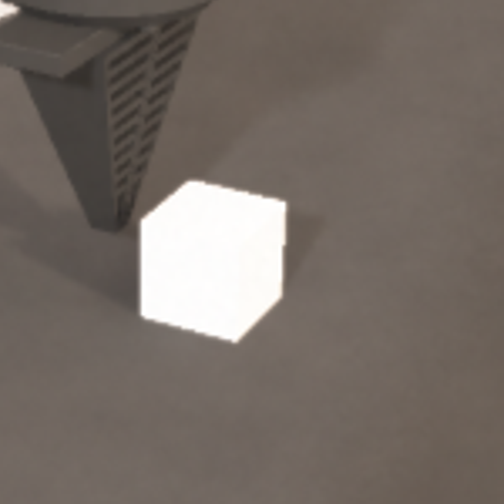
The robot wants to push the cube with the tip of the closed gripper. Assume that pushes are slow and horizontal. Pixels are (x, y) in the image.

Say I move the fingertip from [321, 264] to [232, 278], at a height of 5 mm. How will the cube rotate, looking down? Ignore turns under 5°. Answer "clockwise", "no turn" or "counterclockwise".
no turn
